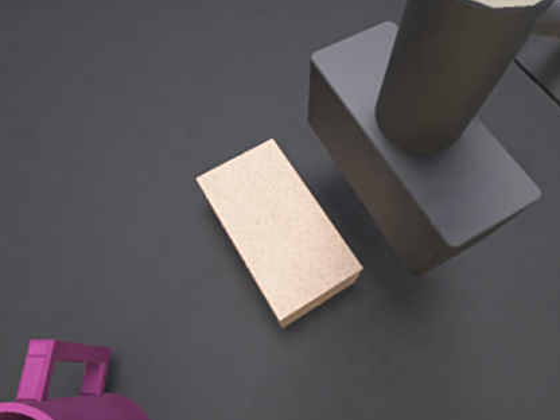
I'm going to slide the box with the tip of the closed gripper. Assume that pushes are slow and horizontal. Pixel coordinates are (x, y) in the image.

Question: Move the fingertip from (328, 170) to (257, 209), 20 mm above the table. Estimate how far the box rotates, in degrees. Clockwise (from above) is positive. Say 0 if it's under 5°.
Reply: -26
